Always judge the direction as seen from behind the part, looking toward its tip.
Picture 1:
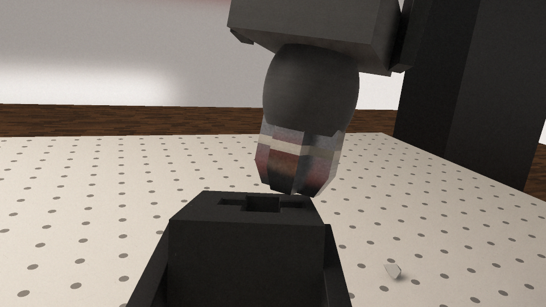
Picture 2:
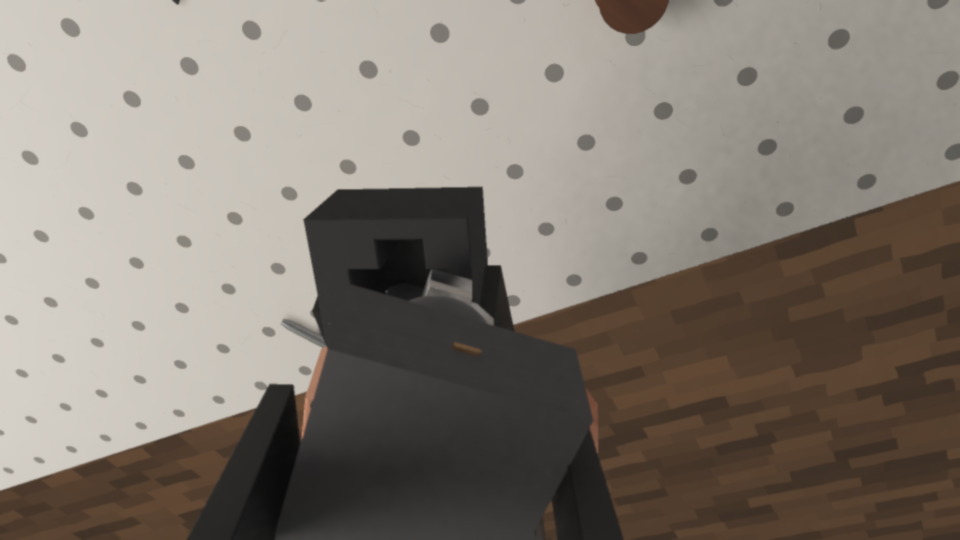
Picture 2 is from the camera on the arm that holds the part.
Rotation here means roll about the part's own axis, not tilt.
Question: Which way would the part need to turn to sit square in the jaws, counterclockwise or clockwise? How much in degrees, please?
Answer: counterclockwise, 17°
